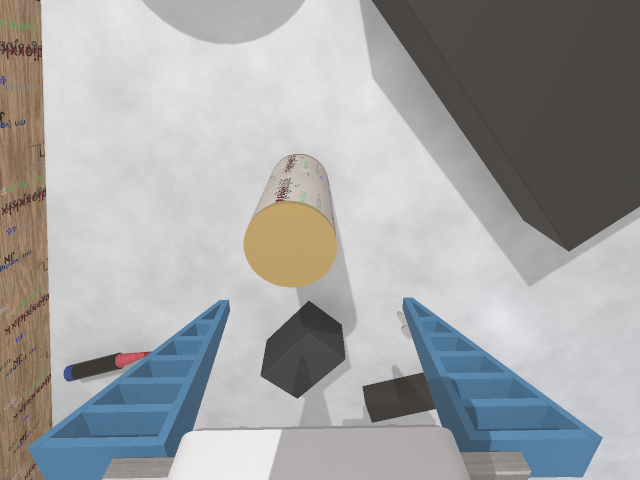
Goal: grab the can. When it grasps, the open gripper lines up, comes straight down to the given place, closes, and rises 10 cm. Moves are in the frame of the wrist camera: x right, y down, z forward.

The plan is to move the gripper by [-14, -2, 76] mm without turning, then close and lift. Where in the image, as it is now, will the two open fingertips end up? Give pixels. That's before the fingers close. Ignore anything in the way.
[237, 280] and [354, 279]

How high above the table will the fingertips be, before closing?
112 mm

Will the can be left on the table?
Yes.

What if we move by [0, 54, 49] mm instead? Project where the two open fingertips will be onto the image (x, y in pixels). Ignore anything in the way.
[251, 380] and [383, 378]

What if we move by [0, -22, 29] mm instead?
[243, 254] and [389, 252]
